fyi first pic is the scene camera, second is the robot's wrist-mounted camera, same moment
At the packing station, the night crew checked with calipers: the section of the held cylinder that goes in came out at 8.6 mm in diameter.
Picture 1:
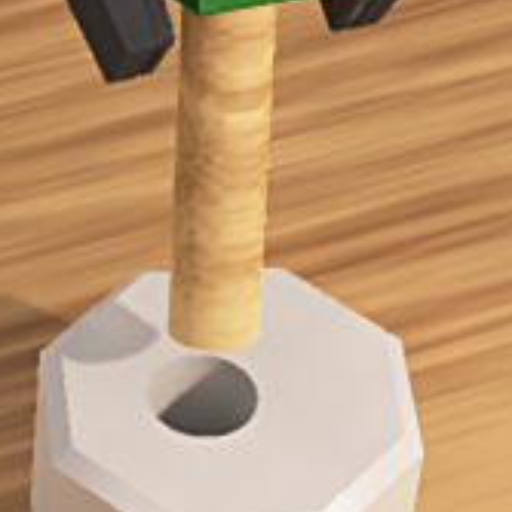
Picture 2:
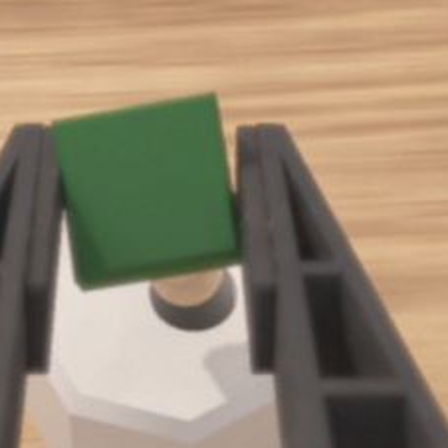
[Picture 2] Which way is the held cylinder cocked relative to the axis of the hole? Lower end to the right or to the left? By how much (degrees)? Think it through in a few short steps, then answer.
Lower end at (186, 269)
30 mm back along its center line: (158, 213)
If it were straight, that would be at (191, 115)
The difference has a component of 28.5 px to the left
At about 9.88 px/mm, that's 28.5 / 9.88 = 2.9 mm
Its top leans asin(2.9 / 30) = 6° that way, so its lower end points to the right
Answer: right, 6°
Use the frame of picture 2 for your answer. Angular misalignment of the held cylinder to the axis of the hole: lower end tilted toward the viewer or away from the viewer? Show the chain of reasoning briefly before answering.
Lower end at (186, 269)
30 mm back along its center line: (158, 213)
If it were straight, that would be at (191, 115)
The difference has a component of 87.0 px toward the viewer
At about 8.1 px/mm, that's 87.0 / 8.1 = 10.7 mm
Its top leans asin(10.7 / 30) = 21° that way, so its lower end points away from the viewer
Answer: away
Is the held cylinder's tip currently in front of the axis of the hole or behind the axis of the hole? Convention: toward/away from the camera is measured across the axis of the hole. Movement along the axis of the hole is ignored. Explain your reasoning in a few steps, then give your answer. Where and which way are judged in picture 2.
Picture 2: lower end at (186, 269), hole at (193, 292)
Picture 1: lower end at (212, 331), hole at (202, 395)
Let g be the gap along the axis, d the offset away from picture 2's camera, and s the offset to the right in picture 2
s ≈ -0.9 mm
In picture 2 it looks 2.7 mm out along the axis: 0.51 g + 0.86 d = 2.7
In picture 1 it looks 6.2 mm out along the axis: 0.67 g - 0.68 d - 0.29 s = 6.2
Solving: g = 7.5 mm, d = -1.3 mm
Answer: in front
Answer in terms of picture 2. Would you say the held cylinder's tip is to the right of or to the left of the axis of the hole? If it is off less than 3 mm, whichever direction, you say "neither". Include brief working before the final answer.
Lower end at (186, 269), hole at (193, 292)
Gap along the axis ≈ 7.5 mm
Pushed straight in, it lands at (185, 301)
Its miss has a component of 7.8 px to the left
Scale that way ≈ 8.35 px/mm
Offset = 7.8 / 8.35 = 0.9 mm
Answer: neither
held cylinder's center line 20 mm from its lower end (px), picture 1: (222, 138)
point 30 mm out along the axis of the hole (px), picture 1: (226, 176)
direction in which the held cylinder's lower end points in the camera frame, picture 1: [0.00, 0.91, 0.42]
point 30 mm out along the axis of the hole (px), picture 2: (199, 147)
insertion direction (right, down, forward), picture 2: [0.00, 0.61, 0.79]
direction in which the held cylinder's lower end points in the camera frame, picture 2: [0.11, 0.29, 0.95]
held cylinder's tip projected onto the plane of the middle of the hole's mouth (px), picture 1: (207, 384)
